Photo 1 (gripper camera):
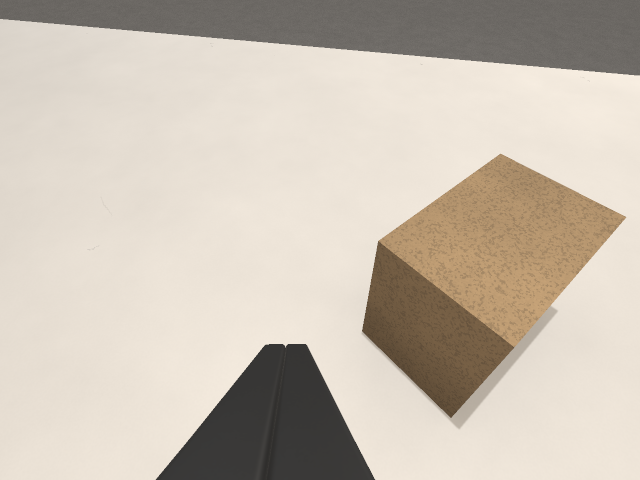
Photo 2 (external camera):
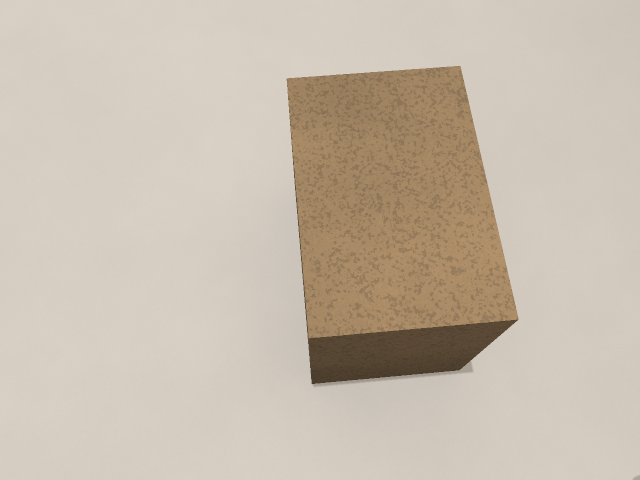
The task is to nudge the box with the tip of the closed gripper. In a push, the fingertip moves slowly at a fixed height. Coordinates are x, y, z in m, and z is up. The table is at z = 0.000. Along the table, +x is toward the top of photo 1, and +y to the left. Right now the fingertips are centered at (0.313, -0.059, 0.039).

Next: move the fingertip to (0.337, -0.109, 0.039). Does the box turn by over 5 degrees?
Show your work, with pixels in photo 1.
The push goes from (286, 358) to (428, 292).
In photo 1, it goes mostly right.
The center of mass is at (476, 281). Projected to the push's height, it's at (483, 269).
The push's line passes through the center of mass.
Pushing right, through the center of mass, slides it with almost no turn.
Answer: No.

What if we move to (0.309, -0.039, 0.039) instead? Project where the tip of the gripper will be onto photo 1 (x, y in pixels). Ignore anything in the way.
(222, 369)

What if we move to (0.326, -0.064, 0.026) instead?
(304, 336)

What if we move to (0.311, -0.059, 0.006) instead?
(292, 398)

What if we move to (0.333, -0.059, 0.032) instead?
(291, 312)

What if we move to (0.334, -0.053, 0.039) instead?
(273, 300)

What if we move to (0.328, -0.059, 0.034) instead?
(289, 322)

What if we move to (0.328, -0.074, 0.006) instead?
(331, 354)
